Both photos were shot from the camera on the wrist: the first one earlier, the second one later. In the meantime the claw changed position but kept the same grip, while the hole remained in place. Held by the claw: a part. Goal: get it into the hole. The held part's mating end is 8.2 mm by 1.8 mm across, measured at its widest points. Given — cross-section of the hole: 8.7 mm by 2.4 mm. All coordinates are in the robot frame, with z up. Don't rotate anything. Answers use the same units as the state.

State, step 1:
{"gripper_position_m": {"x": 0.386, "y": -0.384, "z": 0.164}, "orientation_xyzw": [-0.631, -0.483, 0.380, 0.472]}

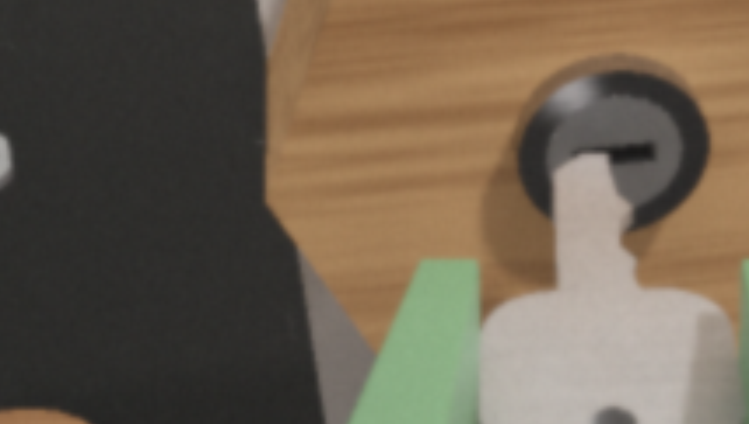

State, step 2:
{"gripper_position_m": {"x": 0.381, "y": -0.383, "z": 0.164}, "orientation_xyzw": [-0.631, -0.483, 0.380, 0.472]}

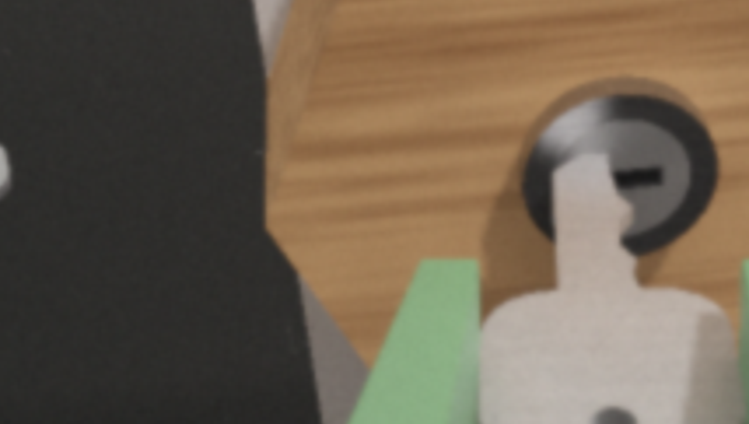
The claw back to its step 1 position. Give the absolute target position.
{"x": 0.386, "y": -0.384, "z": 0.164}

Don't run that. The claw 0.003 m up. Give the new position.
{"x": 0.381, "y": -0.383, "z": 0.167}
